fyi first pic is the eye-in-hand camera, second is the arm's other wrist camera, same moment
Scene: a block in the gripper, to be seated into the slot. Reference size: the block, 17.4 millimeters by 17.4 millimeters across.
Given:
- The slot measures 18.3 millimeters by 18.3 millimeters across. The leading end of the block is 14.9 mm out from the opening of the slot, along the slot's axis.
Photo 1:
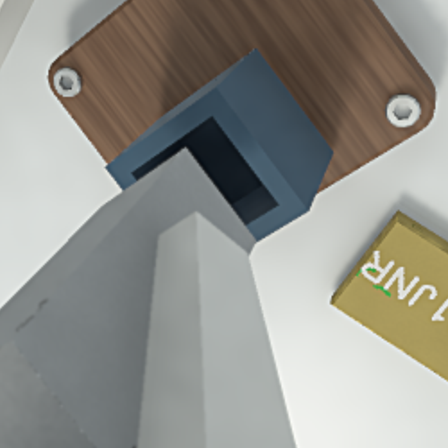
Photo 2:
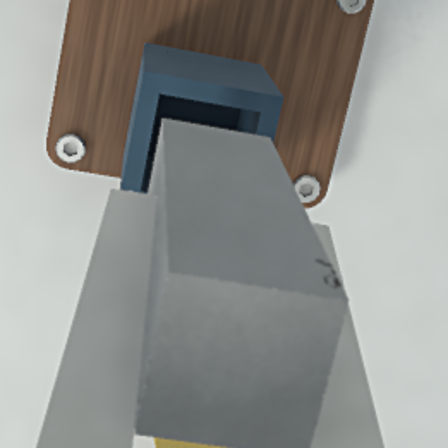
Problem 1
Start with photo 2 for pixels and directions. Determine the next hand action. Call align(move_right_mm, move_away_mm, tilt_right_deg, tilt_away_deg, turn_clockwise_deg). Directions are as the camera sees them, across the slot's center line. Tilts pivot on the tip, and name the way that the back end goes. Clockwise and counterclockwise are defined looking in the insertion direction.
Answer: align(0.0, -0.1, 0, 0, 0)
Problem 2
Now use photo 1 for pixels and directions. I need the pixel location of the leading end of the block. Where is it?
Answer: (177, 222)
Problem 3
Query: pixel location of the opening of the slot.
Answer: (203, 188)
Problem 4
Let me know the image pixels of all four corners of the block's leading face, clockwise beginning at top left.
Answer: (102, 205), (185, 147), (256, 241), (169, 293)
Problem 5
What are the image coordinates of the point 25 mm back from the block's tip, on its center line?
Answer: (119, 299)
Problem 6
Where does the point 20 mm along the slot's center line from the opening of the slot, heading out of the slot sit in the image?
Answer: (166, 236)
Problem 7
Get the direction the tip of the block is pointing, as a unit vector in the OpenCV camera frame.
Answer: [0.34, -0.32, 0.89]
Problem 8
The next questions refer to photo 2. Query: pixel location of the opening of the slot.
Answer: (200, 152)
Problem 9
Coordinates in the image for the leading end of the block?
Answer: (205, 179)
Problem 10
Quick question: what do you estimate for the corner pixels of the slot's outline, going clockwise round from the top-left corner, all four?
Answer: (159, 93), (260, 112), (239, 208), (140, 191)
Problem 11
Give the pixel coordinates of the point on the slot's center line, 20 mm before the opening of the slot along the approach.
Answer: (207, 189)
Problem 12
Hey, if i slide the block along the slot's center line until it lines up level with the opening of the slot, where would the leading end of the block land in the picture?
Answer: (200, 152)
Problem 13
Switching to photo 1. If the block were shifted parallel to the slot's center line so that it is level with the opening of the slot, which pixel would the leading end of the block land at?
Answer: (203, 188)
